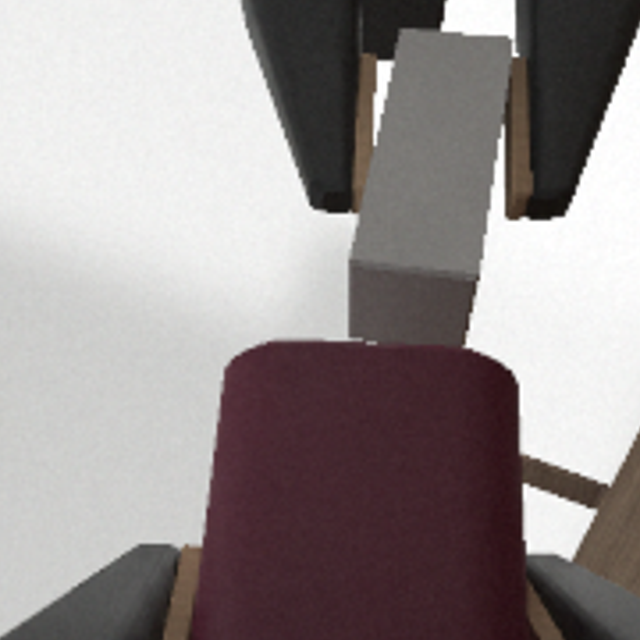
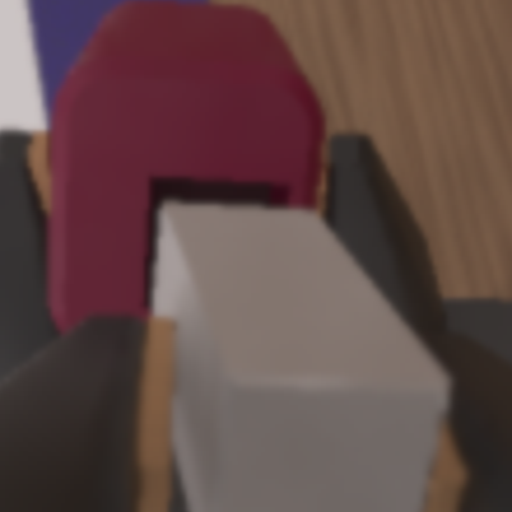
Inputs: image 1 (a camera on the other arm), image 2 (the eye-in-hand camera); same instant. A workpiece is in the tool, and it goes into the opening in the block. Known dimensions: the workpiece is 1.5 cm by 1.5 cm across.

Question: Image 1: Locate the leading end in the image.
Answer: (408, 311)
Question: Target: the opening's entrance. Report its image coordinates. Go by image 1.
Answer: (398, 413)
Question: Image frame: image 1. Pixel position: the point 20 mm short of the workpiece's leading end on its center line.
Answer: (431, 188)
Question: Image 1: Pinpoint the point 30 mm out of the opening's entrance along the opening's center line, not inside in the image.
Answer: (404, 209)
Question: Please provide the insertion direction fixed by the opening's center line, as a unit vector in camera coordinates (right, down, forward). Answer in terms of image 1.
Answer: [-0.08, 0.91, -0.41]
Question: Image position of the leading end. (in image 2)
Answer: (229, 277)
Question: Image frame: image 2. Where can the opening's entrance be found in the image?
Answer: (215, 247)
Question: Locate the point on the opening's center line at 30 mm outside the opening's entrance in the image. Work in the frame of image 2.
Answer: (222, 349)
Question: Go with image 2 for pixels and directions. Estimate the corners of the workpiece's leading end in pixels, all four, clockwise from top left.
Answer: (166, 206), (306, 214), (289, 344), (154, 339)
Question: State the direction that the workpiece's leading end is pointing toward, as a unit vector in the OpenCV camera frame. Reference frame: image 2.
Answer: [-0.12, -0.36, 0.92]
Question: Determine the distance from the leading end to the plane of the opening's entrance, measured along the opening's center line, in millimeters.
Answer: 15.5
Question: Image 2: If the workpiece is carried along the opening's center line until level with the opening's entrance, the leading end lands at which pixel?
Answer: (225, 232)
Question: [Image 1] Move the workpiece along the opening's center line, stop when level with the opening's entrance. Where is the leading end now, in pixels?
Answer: (406, 421)
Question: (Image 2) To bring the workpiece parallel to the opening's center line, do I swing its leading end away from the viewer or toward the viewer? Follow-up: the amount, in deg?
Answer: 2° away
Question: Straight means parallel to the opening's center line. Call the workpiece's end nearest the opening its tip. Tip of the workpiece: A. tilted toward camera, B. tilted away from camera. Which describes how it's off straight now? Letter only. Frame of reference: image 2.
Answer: A
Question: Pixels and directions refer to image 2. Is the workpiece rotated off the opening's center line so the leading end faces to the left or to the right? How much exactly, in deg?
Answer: 7° left
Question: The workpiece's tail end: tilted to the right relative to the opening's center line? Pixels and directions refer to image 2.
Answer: yes
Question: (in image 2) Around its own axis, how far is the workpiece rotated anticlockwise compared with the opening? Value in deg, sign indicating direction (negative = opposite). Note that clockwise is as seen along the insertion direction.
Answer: -2
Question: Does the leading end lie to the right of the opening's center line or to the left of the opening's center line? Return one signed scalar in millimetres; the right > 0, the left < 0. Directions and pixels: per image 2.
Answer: 1.2
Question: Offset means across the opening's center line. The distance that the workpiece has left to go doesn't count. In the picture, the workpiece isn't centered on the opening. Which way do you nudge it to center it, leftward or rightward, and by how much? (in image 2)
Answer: Leftward, 1.2 mm
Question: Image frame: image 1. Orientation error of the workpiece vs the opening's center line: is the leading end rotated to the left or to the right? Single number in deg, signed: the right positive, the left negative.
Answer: -7
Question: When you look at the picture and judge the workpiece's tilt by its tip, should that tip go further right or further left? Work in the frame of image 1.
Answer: The tip should go further right.
